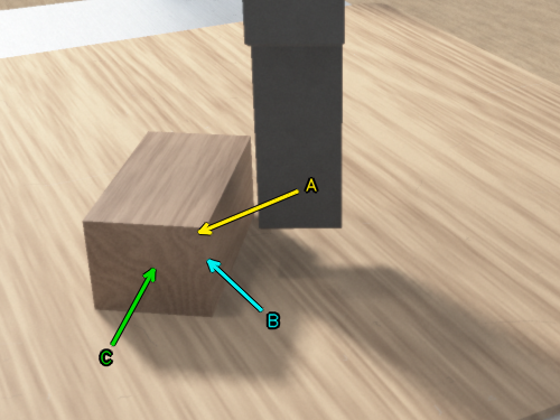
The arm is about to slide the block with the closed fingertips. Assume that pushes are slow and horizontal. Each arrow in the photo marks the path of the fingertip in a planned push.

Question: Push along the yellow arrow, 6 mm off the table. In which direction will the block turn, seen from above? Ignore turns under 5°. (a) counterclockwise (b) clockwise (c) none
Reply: a
